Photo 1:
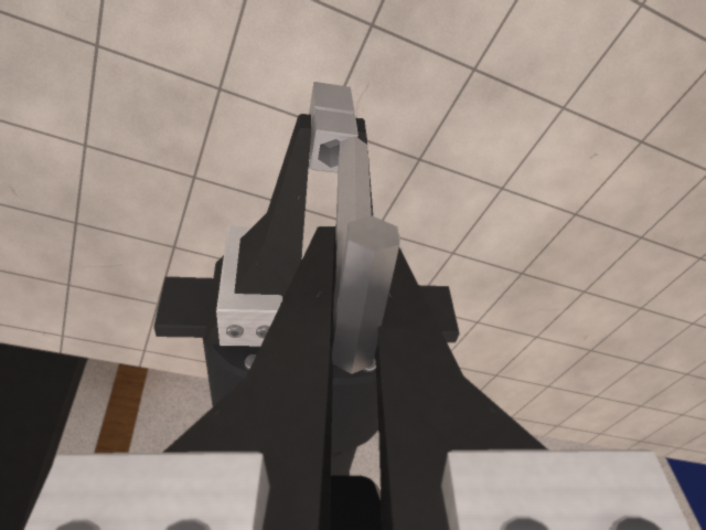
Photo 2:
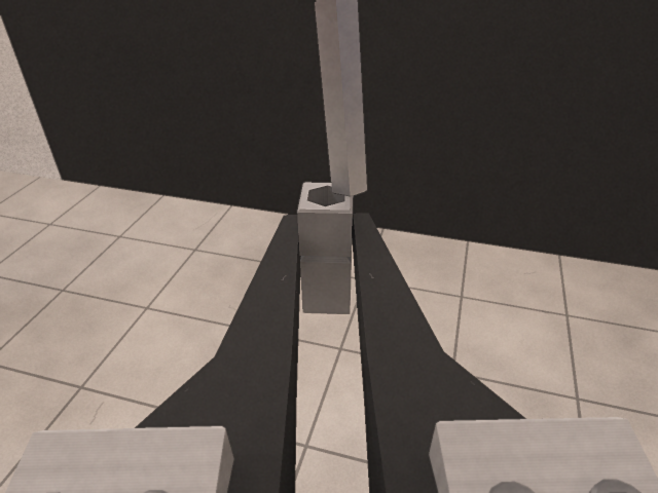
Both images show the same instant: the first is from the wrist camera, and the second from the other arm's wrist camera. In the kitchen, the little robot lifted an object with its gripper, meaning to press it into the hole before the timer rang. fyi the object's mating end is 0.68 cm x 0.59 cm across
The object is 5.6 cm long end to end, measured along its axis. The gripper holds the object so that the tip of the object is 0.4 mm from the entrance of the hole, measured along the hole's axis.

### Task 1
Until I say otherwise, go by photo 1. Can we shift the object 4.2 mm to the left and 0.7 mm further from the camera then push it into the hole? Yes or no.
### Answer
No. Tilt the object's rear end 4° to the right and 3° further from the camera, pivoting on its tip. Roll it 4° clockwise, as seen from its rear end. Then make that move, and push it straight in.
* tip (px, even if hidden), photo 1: [352, 149]
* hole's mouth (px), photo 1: [333, 153]
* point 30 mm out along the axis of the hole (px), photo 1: [342, 247]
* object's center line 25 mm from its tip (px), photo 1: [353, 219]
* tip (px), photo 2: [349, 188]
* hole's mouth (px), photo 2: [326, 195]
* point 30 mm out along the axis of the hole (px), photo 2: [323, 1]
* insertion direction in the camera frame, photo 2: [0.01, 0.81, 0.58]
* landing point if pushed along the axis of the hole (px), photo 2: [349, 190]
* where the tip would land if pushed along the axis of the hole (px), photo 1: [352, 148]

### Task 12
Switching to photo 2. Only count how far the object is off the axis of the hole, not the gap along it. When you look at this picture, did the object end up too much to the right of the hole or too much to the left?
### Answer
right

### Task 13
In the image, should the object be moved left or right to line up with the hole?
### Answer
Left

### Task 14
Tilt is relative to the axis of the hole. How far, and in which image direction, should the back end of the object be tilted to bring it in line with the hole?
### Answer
4° to the right
